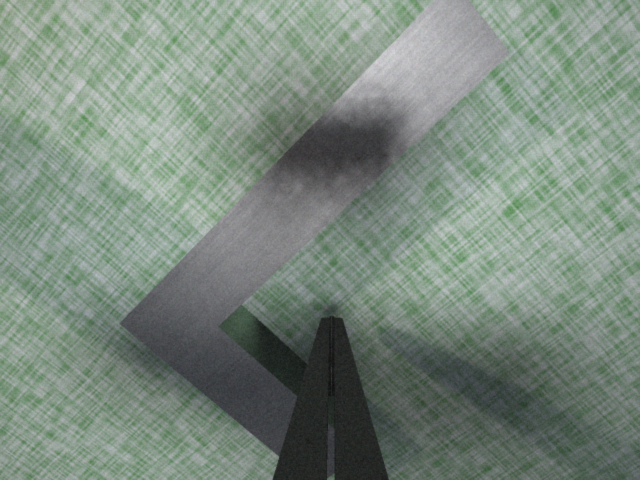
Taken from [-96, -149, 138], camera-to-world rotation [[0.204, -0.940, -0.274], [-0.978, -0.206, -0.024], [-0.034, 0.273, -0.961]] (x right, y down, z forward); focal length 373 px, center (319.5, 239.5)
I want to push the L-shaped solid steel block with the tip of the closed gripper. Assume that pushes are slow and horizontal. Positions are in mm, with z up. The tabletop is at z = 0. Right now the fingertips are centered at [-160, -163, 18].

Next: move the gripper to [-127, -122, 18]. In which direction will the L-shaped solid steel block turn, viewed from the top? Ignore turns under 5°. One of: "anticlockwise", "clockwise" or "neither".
neither
